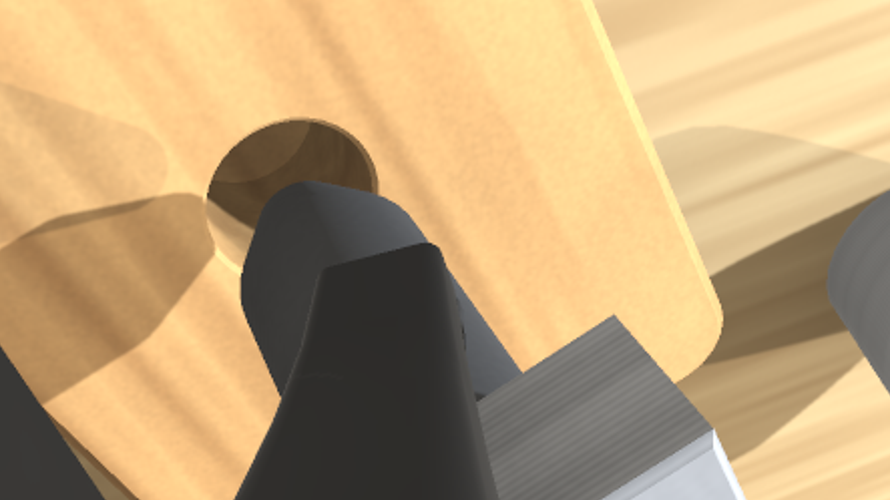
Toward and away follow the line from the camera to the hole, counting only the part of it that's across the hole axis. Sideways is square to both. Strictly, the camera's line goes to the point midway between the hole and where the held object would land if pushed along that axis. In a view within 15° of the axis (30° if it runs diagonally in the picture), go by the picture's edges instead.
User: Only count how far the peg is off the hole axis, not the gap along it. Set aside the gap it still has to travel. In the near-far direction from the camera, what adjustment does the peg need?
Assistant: Move it farther from the camera.
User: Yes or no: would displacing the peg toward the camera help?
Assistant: No
